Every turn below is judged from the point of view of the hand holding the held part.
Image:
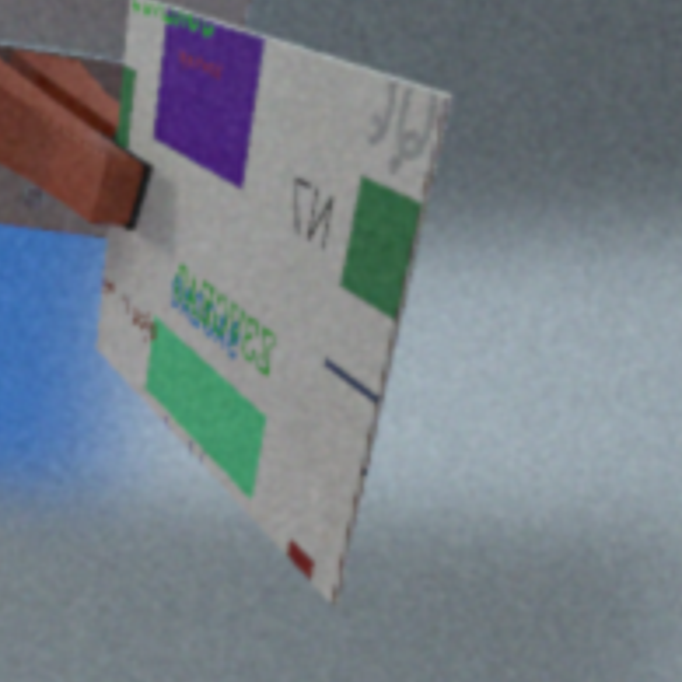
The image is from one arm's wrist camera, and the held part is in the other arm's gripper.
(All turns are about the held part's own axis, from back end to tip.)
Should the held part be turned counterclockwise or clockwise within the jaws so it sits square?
Counterclockwise
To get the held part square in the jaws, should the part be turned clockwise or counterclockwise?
Counterclockwise
